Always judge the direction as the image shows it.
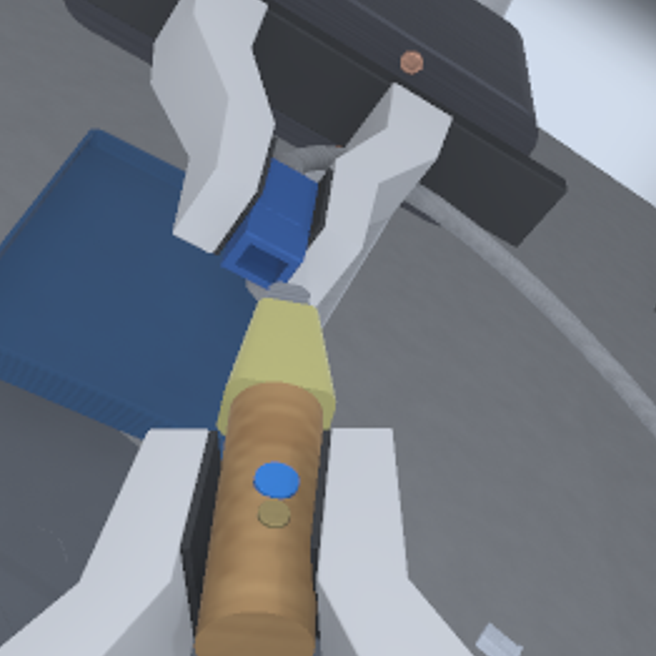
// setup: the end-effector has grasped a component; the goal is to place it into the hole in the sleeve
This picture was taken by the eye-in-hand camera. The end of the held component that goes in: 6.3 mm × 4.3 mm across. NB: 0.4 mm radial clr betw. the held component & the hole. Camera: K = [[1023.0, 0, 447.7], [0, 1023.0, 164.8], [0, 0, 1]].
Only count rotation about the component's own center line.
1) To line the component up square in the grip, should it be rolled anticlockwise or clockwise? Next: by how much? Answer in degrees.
Anticlockwise, 15°
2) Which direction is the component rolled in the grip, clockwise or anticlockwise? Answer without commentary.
Clockwise
